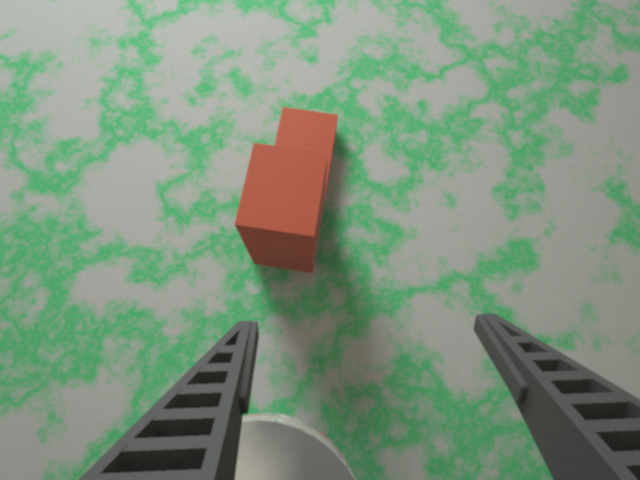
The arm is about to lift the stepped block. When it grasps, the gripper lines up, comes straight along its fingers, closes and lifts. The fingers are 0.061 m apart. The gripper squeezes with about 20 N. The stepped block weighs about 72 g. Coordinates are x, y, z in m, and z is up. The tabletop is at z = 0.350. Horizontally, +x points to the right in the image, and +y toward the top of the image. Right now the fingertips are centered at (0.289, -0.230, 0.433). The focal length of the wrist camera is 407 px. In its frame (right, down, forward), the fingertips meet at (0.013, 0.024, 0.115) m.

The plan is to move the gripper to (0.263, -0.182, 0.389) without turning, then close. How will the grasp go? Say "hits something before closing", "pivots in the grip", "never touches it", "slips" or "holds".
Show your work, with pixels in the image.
Open fingertips: (215, 222) and (360, 219)
Their height above the table: 0.039 m
Way in: clear.
The fingers overlap it by 0.021 m from their tips.
Width at the pads: 0.031 m
Once gripped, the pads press on it head-on.
Weight: about 72 g
Center of mass: (291, 198)
The pads can hold that.
Answer: holds

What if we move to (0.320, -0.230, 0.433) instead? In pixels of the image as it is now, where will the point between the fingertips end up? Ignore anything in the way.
(478, 324)

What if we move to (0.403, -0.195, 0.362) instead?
(582, 269)

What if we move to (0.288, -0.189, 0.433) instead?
(359, 192)

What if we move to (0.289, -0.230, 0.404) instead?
(356, 335)

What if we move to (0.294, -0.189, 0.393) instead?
(362, 234)

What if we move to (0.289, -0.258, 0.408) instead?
(362, 421)

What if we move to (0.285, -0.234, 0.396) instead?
(343, 346)
